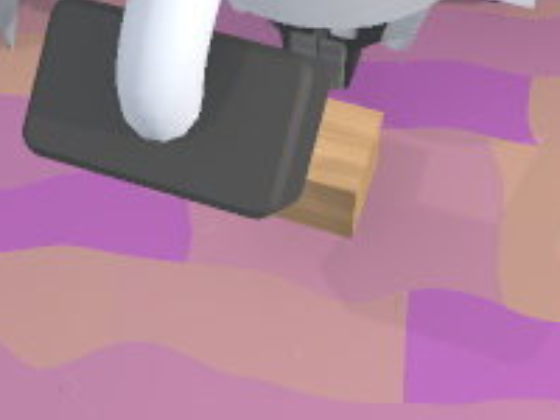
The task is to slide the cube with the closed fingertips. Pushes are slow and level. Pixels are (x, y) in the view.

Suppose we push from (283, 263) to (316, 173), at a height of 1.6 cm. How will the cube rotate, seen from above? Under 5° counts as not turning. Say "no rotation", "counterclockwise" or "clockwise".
no rotation
